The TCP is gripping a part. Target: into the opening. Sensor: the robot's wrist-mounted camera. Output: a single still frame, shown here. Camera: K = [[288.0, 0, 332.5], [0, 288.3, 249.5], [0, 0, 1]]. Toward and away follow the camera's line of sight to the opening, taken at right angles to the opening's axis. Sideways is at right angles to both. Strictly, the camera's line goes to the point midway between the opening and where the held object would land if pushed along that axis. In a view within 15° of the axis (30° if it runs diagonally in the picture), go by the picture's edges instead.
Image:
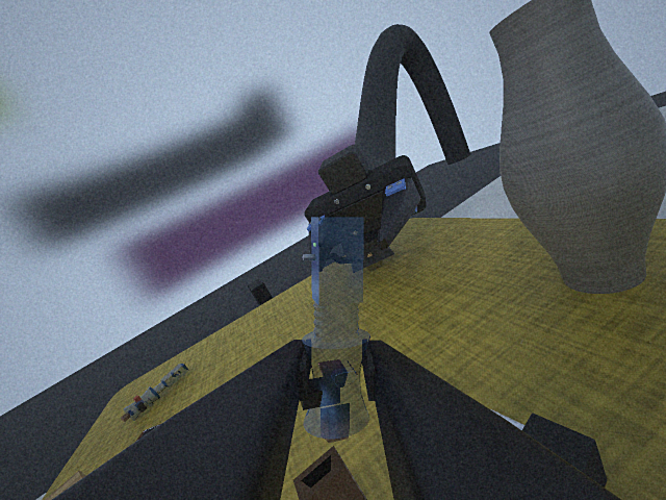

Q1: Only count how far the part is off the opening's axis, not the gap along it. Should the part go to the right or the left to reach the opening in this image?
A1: The left

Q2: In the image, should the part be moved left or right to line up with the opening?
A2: Left

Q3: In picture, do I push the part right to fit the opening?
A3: No

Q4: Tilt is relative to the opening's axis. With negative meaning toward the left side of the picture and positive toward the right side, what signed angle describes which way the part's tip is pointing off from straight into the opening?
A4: -27°

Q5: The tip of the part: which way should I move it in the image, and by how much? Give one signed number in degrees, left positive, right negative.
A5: -27°

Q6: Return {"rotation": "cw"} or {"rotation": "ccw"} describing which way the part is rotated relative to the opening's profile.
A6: {"rotation": "cw"}
